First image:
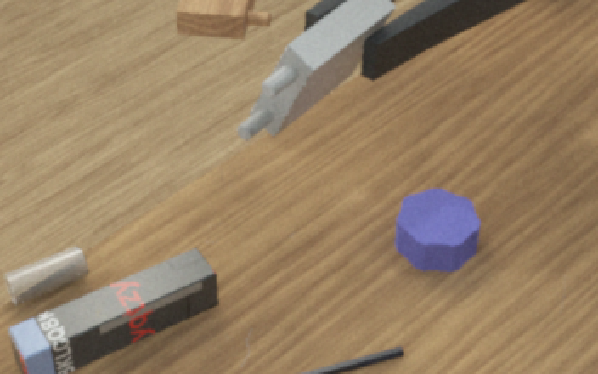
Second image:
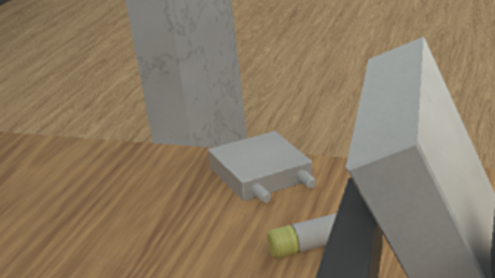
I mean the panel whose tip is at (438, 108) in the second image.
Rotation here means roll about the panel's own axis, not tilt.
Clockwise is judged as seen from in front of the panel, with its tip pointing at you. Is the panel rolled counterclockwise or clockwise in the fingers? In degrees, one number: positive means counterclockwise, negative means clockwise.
-25

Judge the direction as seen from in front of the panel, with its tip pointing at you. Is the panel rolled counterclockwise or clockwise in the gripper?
clockwise
